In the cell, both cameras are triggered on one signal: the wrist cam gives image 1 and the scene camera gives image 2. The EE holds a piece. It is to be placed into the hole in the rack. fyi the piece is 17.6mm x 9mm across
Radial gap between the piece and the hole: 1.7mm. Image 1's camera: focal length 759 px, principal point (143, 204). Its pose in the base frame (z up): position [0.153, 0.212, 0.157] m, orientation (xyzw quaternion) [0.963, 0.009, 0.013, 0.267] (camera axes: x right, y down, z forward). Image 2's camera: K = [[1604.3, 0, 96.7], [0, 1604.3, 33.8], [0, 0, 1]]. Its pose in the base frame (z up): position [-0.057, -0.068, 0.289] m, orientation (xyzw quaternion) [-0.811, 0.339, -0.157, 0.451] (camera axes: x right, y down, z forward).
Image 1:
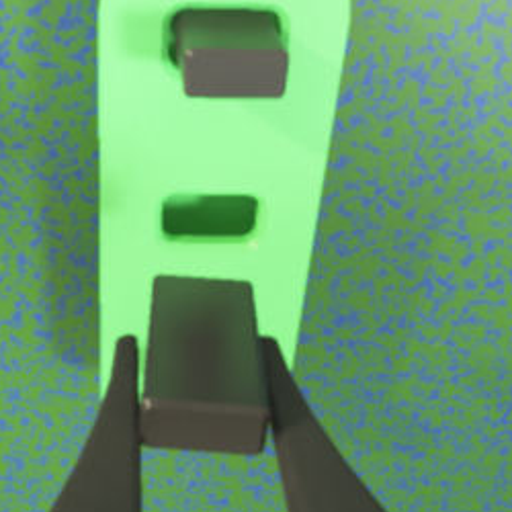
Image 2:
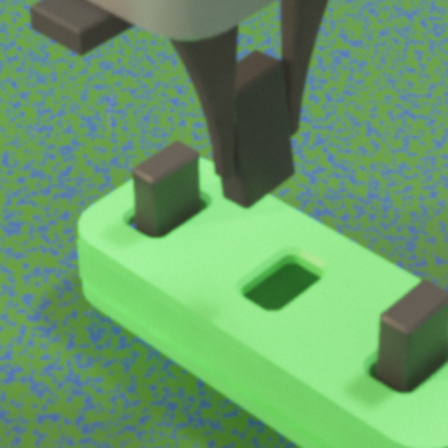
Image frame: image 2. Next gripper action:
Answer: Swing the piece's rear end 6 deg right, pivoting on its tip. Shift the piece 6 mm right and 1 mm farther from the camera. Then guide it straight in.
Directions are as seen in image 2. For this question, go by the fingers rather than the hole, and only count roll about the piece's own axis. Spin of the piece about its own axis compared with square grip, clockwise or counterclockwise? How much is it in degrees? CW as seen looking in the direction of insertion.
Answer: 1 deg clockwise
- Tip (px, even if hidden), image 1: (201, 295)
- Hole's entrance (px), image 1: (210, 222)
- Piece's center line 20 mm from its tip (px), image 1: (202, 368)
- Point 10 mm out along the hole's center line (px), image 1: (215, 249)
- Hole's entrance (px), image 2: (282, 278)
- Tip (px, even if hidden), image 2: (259, 186)
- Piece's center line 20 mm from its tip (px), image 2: (250, 119)
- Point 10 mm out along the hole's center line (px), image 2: (283, 247)
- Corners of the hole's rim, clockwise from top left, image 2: (235, 287), (291, 246), (329, 268), (273, 311)
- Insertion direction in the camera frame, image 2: [0.05, 0.84, 0.54]
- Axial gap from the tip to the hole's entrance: 30 mm
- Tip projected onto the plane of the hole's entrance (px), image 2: (259, 281)
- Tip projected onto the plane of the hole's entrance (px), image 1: (189, 208)
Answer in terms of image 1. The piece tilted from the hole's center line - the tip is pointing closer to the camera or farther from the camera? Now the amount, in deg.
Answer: 5 deg farther
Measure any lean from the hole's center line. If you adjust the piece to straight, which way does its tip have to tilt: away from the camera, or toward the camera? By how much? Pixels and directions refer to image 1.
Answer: Toward the camera, 5 degrees
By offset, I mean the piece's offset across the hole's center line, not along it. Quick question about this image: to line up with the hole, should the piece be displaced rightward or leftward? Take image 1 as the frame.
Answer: It should be displaced rightward.
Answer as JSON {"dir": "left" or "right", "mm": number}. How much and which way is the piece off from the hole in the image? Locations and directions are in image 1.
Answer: {"dir": "left", "mm": 4}
